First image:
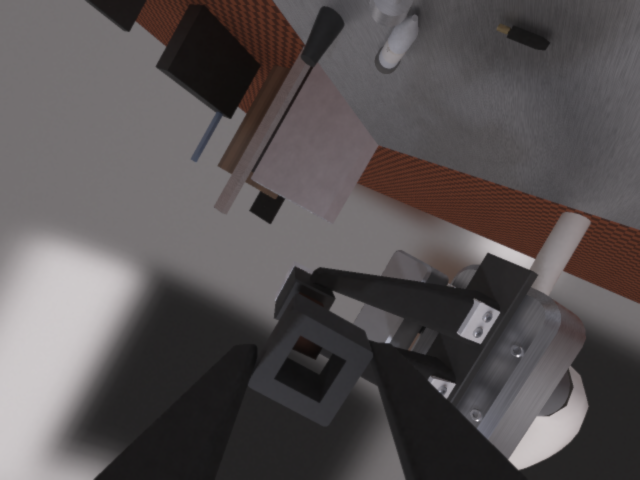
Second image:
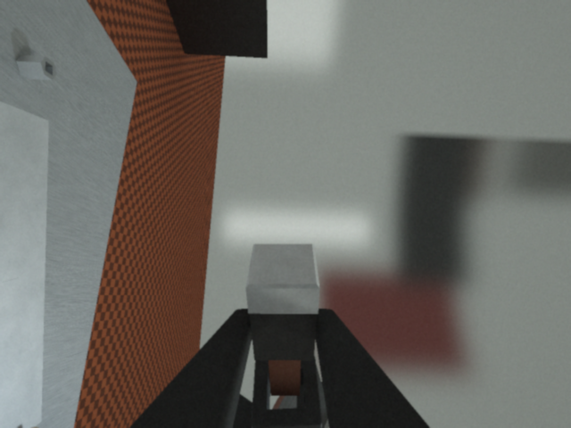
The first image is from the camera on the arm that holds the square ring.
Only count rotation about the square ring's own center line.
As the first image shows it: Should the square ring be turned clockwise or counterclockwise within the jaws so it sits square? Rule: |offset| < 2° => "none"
counterclockwise

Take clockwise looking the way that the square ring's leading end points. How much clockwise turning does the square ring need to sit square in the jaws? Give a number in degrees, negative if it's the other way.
-30.9

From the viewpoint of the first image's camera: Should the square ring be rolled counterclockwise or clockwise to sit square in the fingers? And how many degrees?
counterclockwise, 30.9°
